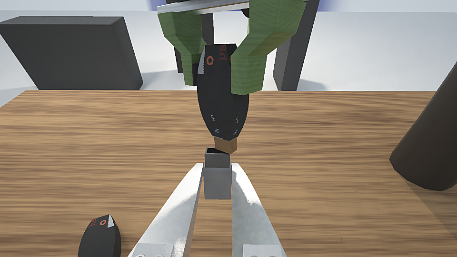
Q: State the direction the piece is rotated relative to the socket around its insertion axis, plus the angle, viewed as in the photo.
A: clockwise, 37°
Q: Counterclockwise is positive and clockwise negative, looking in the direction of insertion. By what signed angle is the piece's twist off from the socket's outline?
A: -37°
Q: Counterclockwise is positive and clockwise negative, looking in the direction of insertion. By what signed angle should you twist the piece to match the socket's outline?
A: +37°
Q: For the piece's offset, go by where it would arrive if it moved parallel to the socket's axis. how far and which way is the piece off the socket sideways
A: 6.6 mm right
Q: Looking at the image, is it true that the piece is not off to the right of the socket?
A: No
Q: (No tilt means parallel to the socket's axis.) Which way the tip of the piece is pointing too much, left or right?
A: It points too much to the right.
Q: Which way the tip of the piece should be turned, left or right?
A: It should be turned to the left.
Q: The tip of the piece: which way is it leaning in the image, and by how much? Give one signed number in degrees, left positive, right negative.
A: -3°
